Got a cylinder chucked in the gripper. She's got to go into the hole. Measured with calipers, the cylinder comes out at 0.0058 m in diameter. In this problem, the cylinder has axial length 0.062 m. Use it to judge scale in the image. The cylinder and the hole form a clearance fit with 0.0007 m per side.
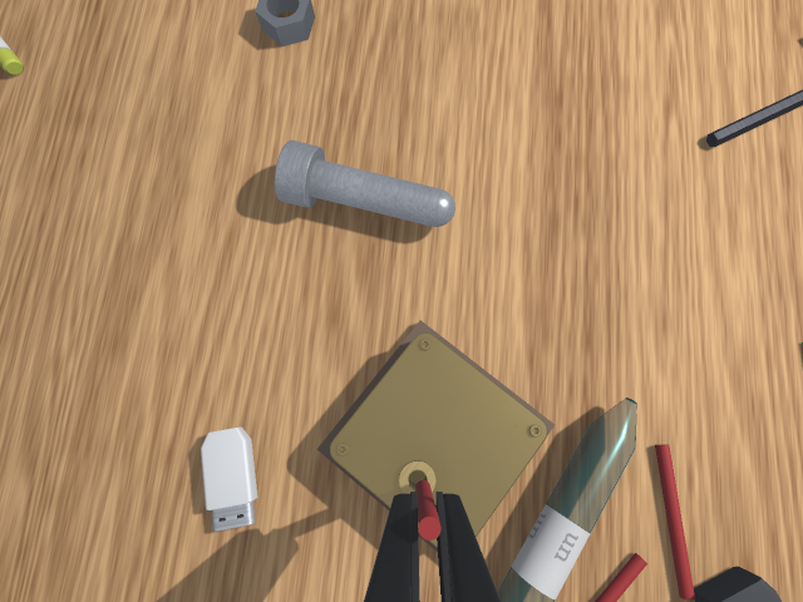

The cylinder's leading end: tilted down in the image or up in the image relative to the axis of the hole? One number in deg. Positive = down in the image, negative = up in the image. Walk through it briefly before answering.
Leading end at (423, 487)
50 mm back along its center line: (428, 518)
If it were straight, that would be at (428, 517)
The difference has a component of 0.7 px down in the image
At about 3.81 px/mm, that's 0.7 / 3.81 = 0.2 mm
Its rear end leans asin(0.2 / 50) = 0° that way
Answer: 0
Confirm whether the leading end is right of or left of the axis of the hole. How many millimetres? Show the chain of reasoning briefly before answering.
Leading end at (423, 487), hole at (417, 480)
Gap along the axis ≈ 3.4 mm
Pushed straight in, it lands at (422, 486)
Its miss has a component of 5.3 px right
Scale that way ≈ 2.56 px/mm
Offset = 5.3 / 2.56 = 2.1 mm
Answer: Right, 2.1 mm
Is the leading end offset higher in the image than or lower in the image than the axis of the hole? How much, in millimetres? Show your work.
Leading end at (423, 487), hole at (417, 480)
Gap along the axis ≈ 3.4 mm
Pushed straight in, it lands at (422, 486)
Its miss has a component of 6.0 px down in the image
Scale that way ≈ 2.7 px/mm
Offset = 6.0 / 2.7 = 2.2 mm
Answer: Lower, 2.2 mm
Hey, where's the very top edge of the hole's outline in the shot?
(417, 470)
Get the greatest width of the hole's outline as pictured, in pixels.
19 px
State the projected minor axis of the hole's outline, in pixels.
18 px
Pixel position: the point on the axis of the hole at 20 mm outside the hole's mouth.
(418, 488)
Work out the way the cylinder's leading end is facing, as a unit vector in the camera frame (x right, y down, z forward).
[0.00, 0.20, 0.98]
